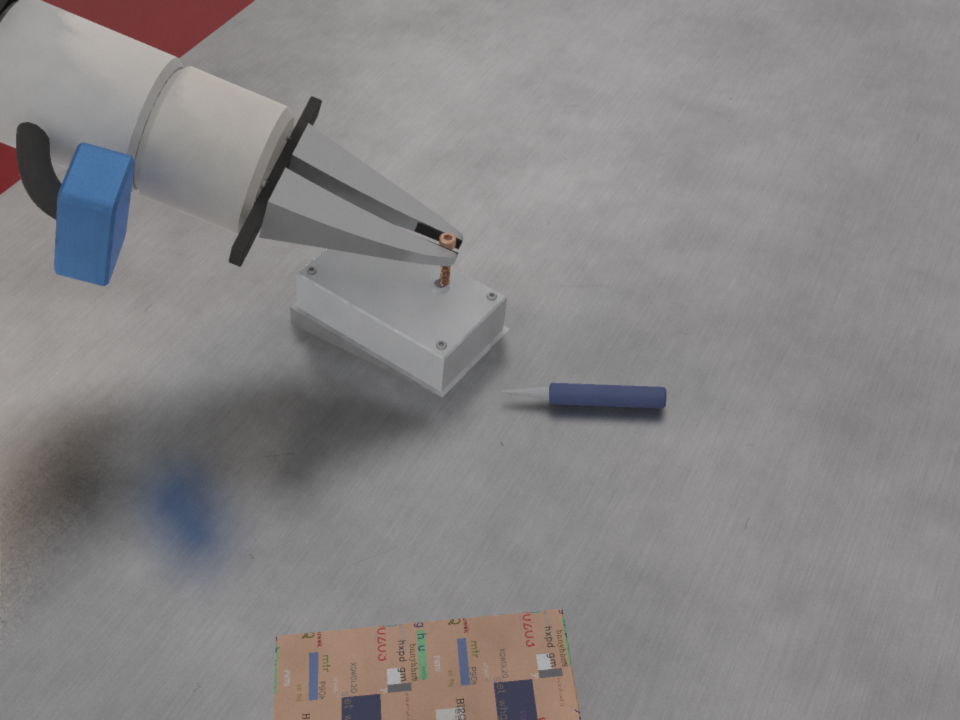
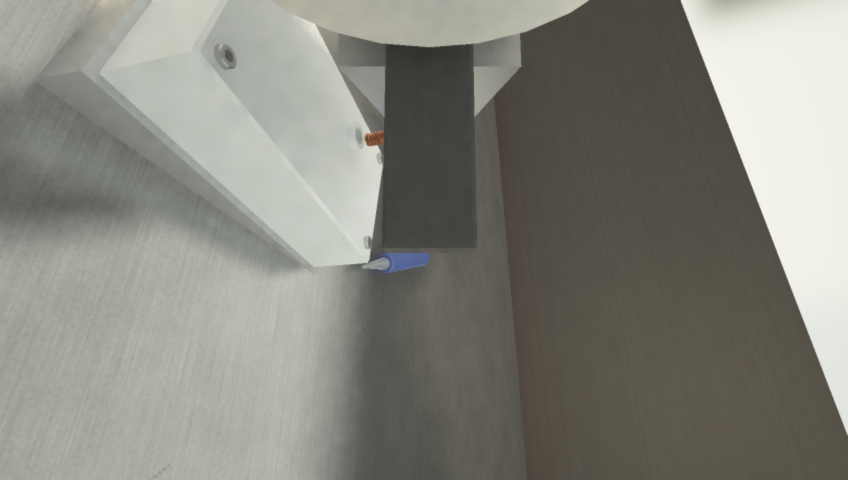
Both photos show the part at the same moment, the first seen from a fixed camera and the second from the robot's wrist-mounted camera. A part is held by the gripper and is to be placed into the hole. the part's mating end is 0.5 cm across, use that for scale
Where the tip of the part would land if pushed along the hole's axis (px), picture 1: x=444, y=286
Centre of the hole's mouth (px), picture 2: x=358, y=135
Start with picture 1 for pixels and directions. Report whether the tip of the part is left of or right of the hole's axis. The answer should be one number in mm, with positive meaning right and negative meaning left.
1.9
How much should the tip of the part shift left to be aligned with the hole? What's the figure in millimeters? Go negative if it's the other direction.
1.9
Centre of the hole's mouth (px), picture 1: x=440, y=283
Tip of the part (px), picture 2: x=366, y=140
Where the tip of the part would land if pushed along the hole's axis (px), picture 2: x=361, y=141
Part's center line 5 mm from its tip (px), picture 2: x=379, y=138
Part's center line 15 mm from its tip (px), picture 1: x=446, y=260
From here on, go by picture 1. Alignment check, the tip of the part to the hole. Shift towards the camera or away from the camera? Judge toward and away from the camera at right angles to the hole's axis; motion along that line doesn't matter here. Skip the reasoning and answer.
Away
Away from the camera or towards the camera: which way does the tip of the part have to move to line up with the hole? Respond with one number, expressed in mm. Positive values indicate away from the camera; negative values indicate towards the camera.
1.6
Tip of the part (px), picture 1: x=444, y=282
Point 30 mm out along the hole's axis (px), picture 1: x=443, y=237
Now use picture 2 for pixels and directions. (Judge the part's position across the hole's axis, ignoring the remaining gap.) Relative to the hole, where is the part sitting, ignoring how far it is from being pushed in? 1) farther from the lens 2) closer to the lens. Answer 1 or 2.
1
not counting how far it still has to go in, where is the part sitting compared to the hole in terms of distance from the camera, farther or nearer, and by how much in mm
farther, 1.4 mm
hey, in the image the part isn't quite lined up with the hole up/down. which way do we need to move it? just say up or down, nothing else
up
